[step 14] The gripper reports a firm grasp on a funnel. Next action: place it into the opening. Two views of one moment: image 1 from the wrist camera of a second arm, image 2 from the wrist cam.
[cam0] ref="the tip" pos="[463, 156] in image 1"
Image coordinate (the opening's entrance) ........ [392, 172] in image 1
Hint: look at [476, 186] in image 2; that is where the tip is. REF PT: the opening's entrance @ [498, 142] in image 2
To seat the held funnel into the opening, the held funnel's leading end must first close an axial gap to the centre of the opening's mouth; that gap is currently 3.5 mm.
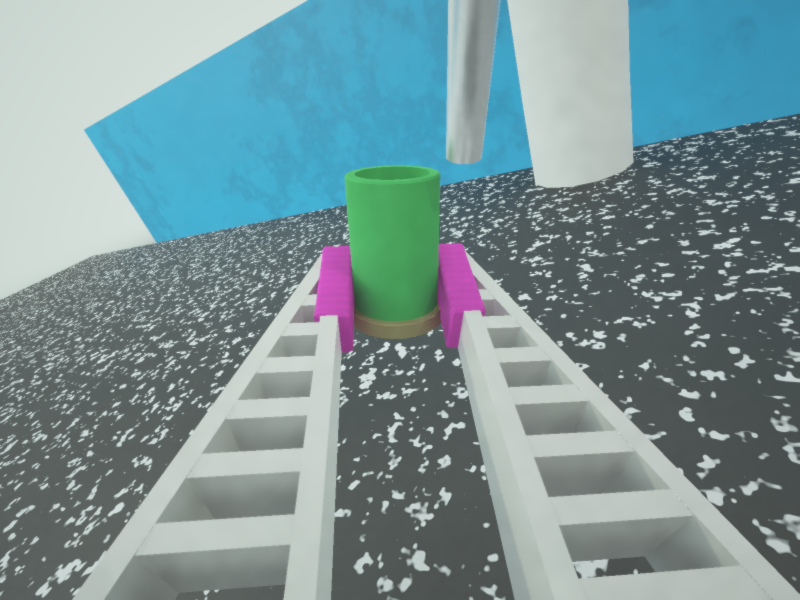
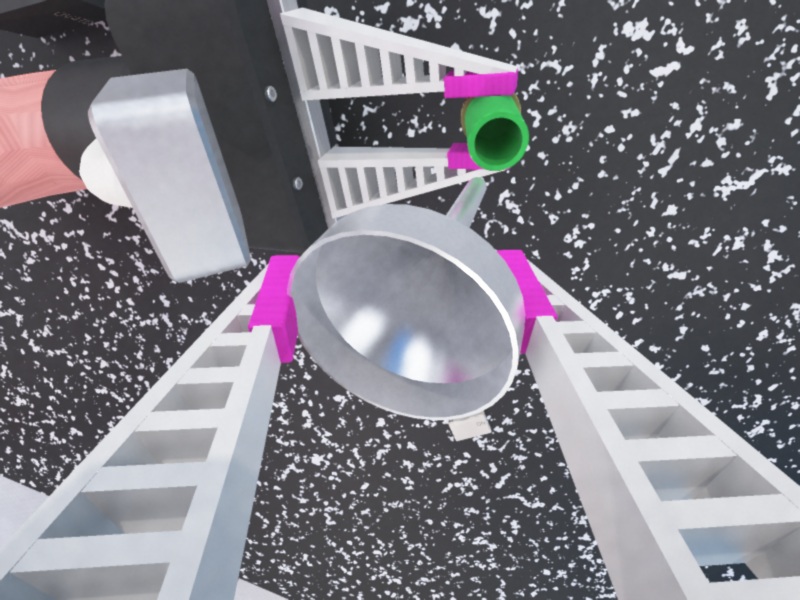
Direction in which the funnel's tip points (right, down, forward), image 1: [0.04, 0.74, 0.67]
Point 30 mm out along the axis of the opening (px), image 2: [509, 180]
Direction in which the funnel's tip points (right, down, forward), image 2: [0.35, -0.59, 0.73]
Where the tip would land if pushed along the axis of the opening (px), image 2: [476, 182]
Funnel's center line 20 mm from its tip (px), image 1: [472, 21]
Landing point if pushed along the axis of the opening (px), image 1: [462, 176]
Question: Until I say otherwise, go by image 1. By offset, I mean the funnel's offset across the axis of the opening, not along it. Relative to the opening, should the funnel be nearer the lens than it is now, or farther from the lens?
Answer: Farther
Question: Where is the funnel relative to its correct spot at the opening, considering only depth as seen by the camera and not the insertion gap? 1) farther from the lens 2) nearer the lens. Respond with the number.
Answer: 2
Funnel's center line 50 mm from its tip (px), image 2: [432, 266]
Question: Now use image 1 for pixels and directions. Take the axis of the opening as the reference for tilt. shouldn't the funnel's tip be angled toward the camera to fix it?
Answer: yes
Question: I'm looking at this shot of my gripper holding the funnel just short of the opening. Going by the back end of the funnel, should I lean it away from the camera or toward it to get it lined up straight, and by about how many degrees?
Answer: Away from the camera, 15°
